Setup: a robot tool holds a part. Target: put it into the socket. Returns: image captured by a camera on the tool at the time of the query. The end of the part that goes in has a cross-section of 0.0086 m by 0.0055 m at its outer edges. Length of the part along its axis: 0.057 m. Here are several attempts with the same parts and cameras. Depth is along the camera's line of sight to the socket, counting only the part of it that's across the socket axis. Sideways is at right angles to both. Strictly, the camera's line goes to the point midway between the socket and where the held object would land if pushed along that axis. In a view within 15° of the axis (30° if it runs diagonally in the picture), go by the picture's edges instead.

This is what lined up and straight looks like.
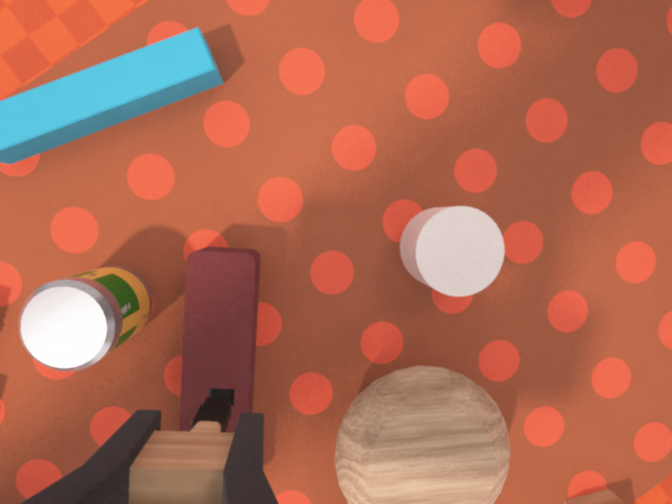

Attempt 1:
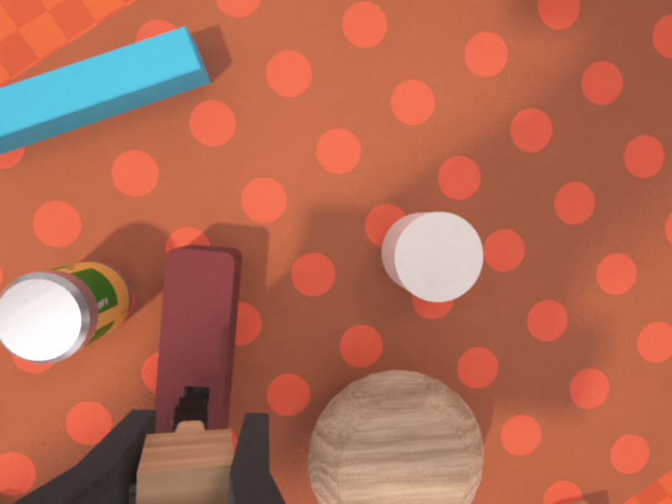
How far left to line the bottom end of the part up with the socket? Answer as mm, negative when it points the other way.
0.0
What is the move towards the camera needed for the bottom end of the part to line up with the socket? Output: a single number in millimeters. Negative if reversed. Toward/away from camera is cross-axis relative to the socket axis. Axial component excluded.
0.0

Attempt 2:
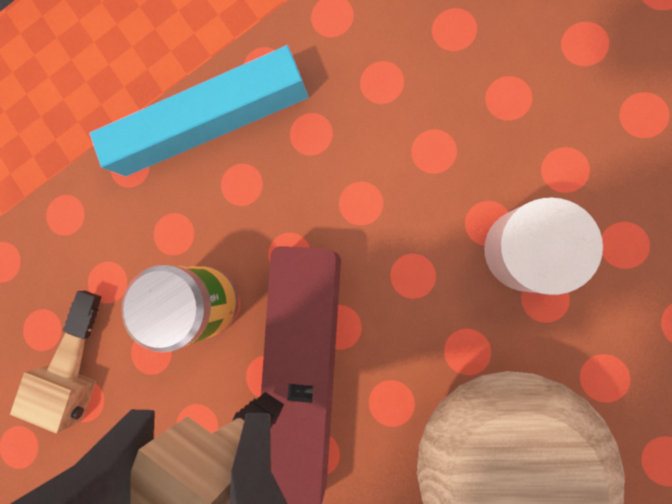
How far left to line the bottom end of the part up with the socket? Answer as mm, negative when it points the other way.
-8.9
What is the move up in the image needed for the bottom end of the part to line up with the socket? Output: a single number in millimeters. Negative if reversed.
+2.0

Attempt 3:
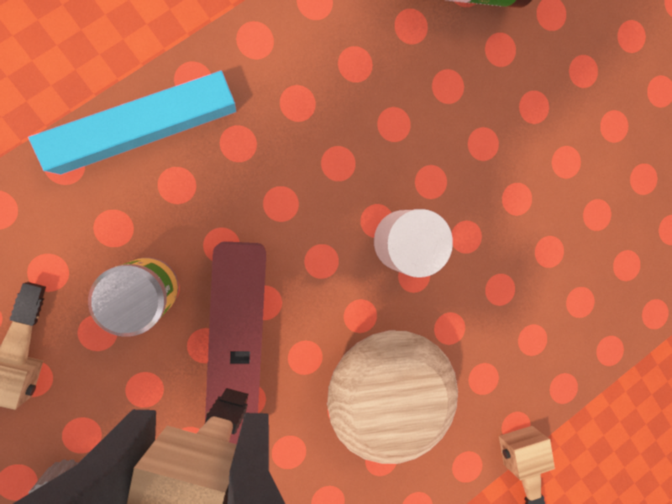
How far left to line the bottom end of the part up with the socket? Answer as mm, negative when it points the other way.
+0.1
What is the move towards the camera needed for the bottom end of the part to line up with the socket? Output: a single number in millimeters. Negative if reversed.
-2.9

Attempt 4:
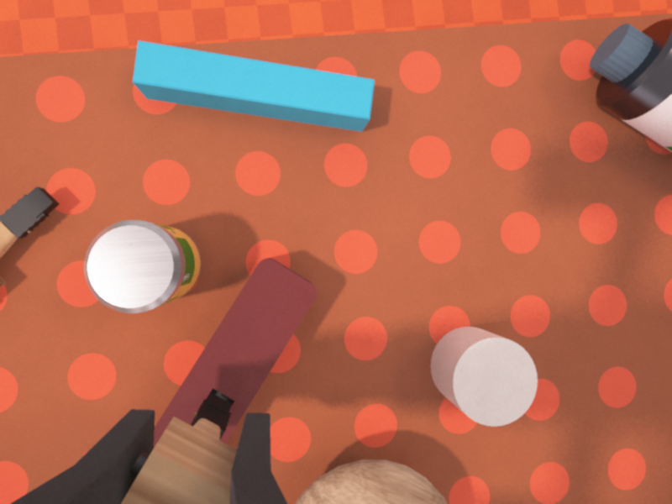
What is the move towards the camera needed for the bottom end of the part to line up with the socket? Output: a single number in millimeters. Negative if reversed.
-0.1

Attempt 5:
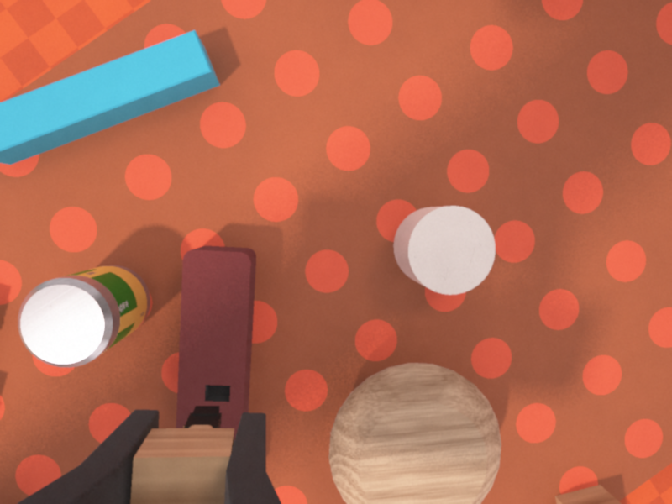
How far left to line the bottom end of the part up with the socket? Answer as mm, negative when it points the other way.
-0.4
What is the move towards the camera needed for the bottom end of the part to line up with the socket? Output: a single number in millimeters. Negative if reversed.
+3.7

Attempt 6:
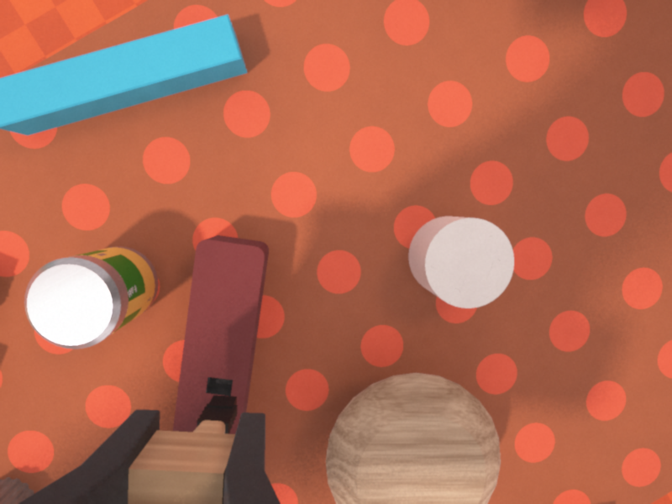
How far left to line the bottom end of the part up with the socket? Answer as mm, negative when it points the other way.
+4.4
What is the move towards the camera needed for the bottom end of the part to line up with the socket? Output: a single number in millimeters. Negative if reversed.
+1.4

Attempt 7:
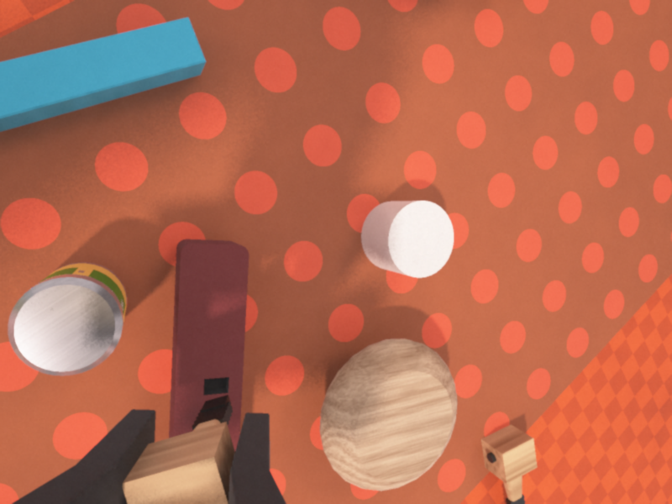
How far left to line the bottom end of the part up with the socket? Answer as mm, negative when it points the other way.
-1.4
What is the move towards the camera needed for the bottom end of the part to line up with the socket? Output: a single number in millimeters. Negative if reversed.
+2.2
